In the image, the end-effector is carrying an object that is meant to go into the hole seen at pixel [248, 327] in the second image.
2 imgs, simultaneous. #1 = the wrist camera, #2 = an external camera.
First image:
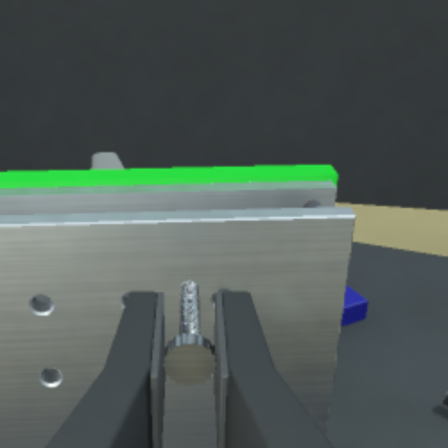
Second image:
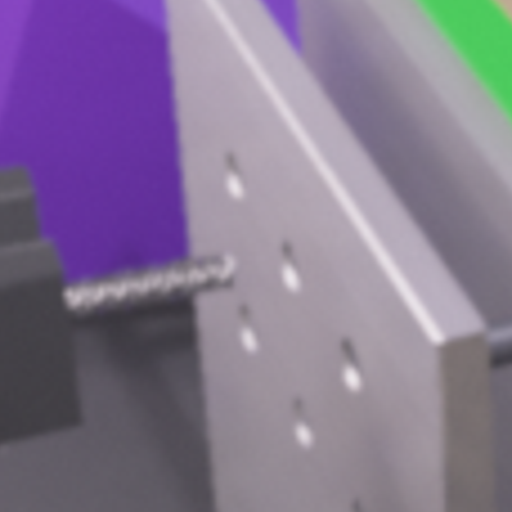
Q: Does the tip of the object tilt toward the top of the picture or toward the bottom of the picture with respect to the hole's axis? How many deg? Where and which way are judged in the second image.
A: 2° down

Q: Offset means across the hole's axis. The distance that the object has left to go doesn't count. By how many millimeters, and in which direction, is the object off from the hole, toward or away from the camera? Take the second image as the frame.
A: 45 mm toward the camera

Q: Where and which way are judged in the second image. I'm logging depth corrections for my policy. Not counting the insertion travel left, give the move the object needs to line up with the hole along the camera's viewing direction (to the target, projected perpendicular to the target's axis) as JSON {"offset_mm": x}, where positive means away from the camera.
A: {"offset_mm": 45}

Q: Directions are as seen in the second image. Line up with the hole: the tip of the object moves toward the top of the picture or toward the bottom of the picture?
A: down

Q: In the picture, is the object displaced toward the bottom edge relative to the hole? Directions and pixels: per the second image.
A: No
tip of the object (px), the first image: (189, 288)
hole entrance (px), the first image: (50, 377)
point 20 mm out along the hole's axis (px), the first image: (38, 436)
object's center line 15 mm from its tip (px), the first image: (189, 329)
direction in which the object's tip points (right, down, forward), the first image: [0.00, -0.46, 0.89]
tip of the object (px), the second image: (231, 269)
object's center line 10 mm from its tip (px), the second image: (135, 287)
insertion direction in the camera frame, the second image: [0.91, -0.21, 0.36]
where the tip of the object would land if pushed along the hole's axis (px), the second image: (320, 249)
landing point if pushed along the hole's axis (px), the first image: (187, 265)
